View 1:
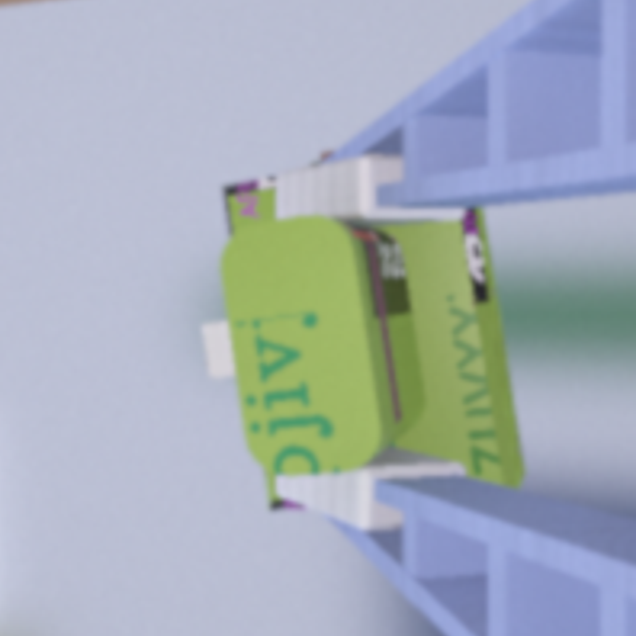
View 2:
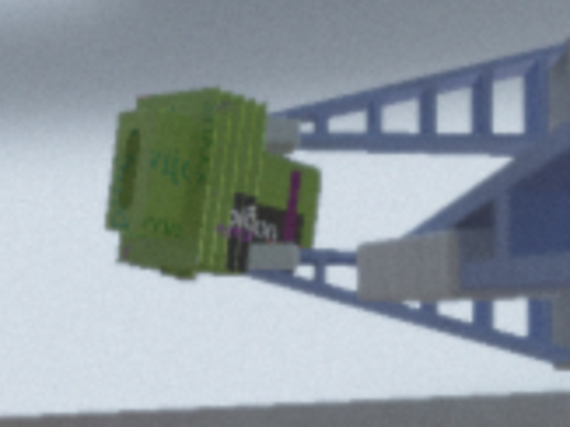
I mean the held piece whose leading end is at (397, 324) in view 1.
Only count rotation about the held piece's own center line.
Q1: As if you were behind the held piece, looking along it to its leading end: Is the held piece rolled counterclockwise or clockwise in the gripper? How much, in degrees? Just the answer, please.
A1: Counterclockwise, 8.5°

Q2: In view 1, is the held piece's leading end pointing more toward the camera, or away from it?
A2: Away
